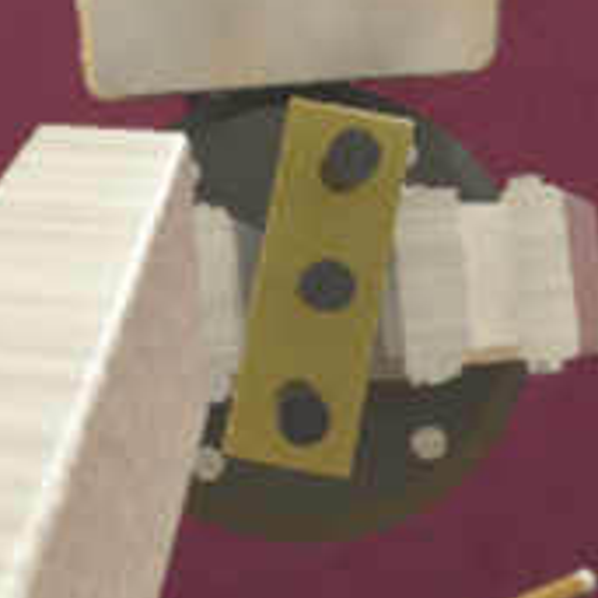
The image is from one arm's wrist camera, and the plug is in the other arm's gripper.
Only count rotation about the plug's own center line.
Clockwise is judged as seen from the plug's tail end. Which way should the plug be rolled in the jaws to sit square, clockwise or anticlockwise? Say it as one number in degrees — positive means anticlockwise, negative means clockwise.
-16
